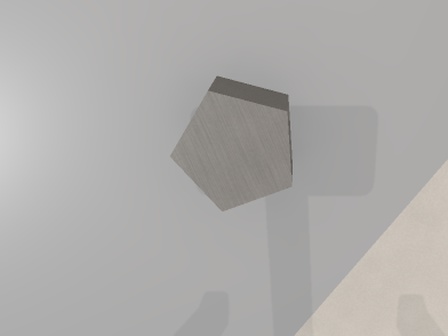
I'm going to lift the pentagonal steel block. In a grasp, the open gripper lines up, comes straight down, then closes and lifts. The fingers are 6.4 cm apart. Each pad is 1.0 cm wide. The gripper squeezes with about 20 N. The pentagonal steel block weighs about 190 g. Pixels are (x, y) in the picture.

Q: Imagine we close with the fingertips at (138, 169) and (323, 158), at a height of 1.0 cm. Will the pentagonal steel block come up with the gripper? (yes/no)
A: yes
